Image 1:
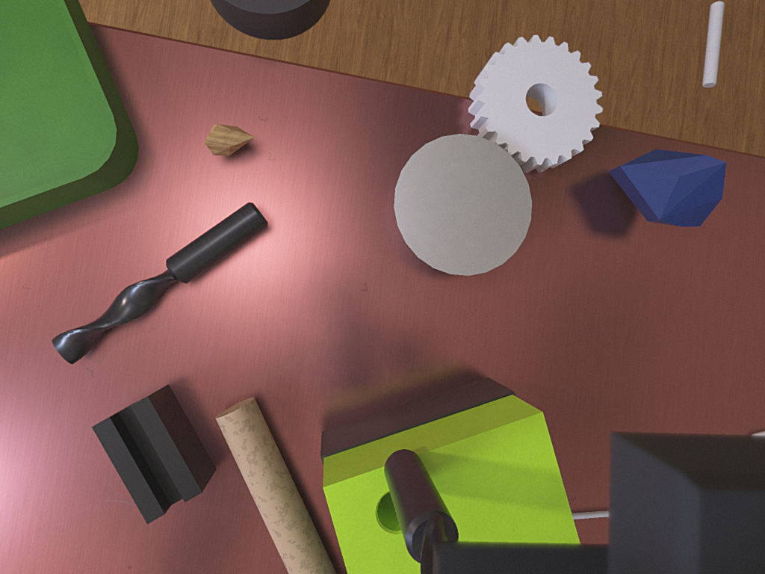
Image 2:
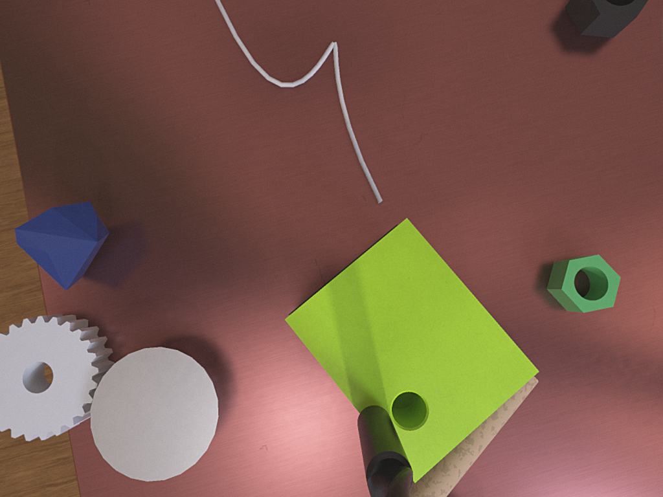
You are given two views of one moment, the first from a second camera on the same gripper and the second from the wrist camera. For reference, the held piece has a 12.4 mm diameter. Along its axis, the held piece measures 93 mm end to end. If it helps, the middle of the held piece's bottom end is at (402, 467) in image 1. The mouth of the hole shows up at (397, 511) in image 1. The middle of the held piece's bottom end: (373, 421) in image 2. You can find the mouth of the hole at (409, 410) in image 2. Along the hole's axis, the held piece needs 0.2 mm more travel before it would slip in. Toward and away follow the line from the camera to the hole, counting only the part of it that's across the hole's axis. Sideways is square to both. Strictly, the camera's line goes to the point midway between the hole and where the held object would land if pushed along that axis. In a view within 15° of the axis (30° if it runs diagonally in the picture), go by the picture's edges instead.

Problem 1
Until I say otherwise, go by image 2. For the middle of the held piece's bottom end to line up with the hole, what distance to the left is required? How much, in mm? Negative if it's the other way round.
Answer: -14
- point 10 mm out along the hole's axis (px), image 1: (403, 527)
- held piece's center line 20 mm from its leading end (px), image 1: (414, 496)
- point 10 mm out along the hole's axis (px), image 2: (415, 419)
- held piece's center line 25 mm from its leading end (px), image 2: (382, 450)
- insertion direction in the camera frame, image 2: [0.00, 0.12, 0.99]
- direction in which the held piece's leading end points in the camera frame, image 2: [0.00, 0.12, 0.99]
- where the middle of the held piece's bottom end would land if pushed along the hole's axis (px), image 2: (373, 421)
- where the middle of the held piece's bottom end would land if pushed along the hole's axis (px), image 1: (402, 467)
